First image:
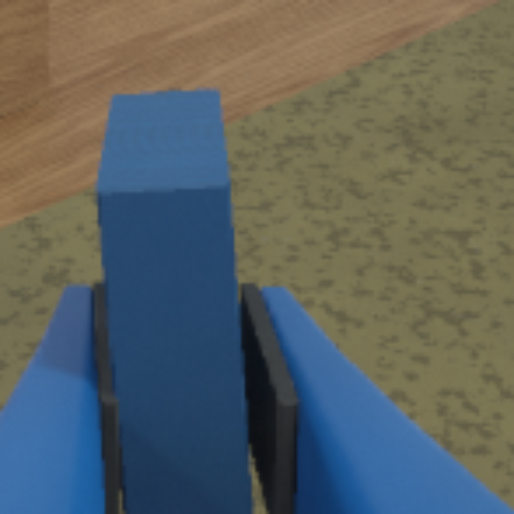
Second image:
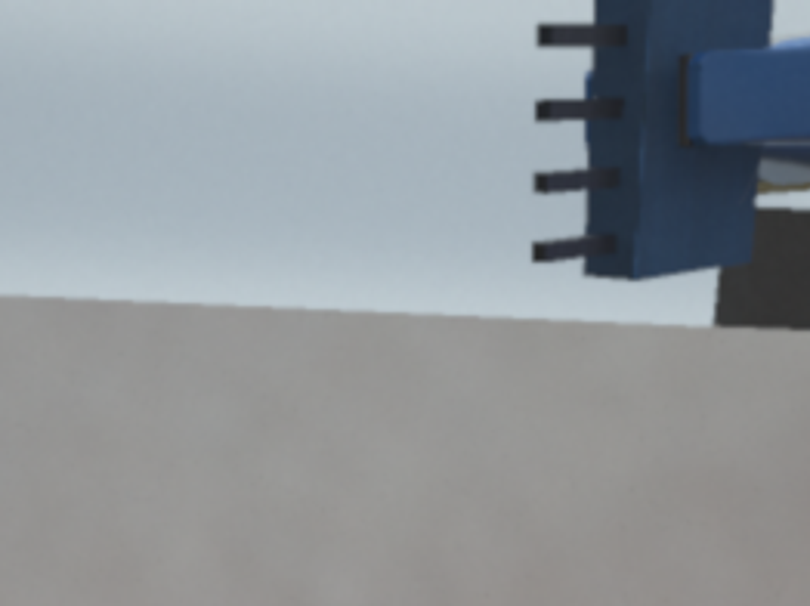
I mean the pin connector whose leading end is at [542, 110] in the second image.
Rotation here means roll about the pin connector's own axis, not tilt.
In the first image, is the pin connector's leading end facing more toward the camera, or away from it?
away

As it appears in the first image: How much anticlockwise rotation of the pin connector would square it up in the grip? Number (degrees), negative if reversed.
-5

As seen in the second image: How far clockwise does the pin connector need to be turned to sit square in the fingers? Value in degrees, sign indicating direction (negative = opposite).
-5

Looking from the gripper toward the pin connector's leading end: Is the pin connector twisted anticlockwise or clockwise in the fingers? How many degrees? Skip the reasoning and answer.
5° anticlockwise

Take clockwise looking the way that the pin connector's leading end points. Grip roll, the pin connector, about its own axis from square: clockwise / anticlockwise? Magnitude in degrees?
5° anticlockwise
